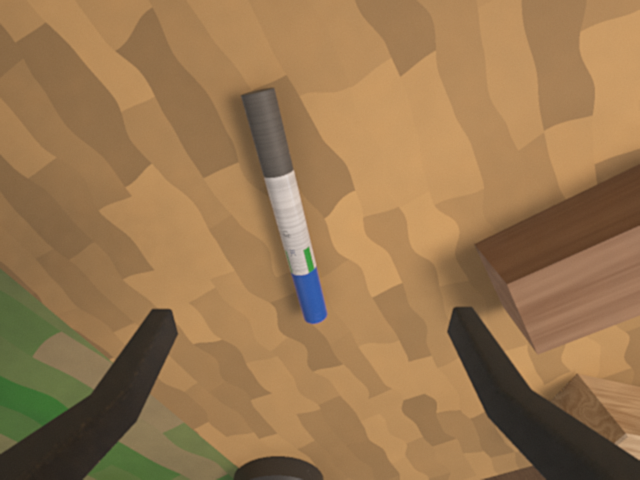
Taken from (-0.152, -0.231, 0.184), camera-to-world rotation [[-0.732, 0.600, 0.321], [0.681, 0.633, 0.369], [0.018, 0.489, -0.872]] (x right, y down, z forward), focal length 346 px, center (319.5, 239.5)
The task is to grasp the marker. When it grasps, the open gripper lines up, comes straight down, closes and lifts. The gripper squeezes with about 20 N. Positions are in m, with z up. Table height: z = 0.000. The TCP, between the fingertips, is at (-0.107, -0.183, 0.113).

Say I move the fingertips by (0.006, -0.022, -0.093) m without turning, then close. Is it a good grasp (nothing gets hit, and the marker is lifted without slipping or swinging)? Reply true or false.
false

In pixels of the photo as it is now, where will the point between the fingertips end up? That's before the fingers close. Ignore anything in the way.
(272, 171)

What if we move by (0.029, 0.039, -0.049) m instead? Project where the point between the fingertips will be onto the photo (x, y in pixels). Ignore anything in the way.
(325, 327)

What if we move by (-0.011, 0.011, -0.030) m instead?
(359, 263)

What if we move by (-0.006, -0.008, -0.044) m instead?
(310, 218)
